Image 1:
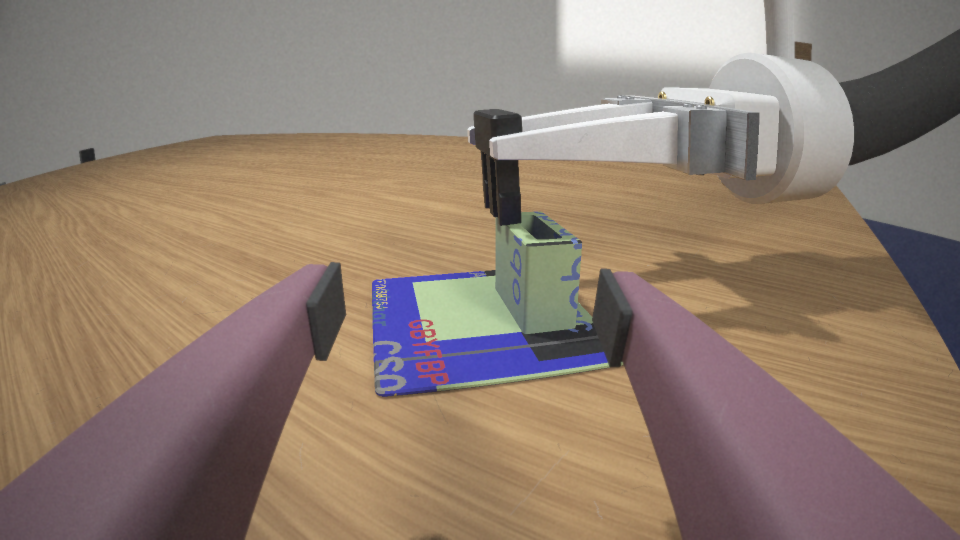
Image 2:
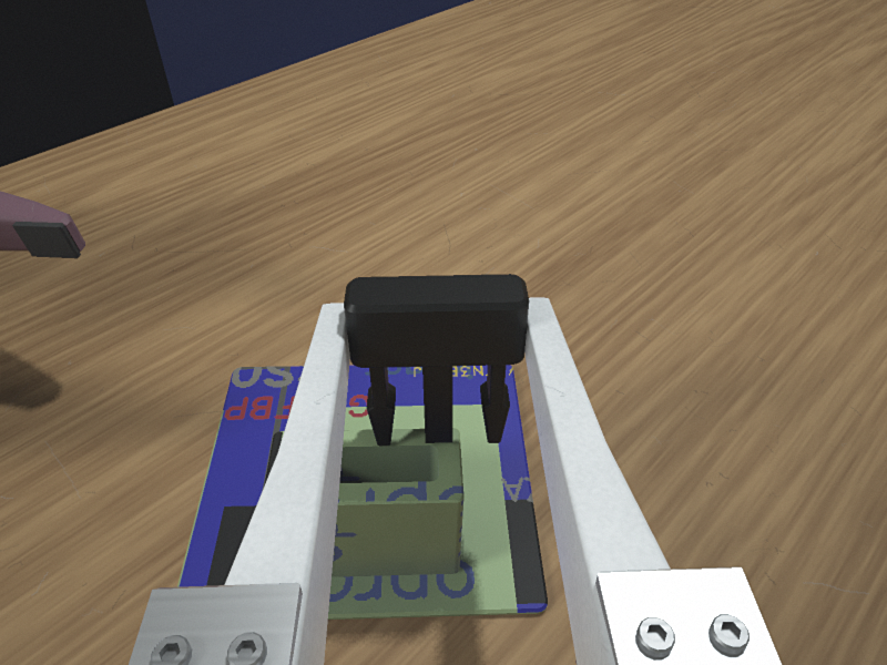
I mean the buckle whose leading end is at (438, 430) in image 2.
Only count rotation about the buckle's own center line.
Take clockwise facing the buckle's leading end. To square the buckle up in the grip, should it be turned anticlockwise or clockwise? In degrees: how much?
0.7 degrees clockwise
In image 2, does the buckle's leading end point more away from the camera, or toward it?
away
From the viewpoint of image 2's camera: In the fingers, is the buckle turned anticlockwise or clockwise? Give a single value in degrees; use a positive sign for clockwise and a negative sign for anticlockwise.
0.7
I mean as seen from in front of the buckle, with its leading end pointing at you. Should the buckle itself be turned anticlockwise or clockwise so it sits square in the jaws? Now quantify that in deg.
0.7 degrees clockwise
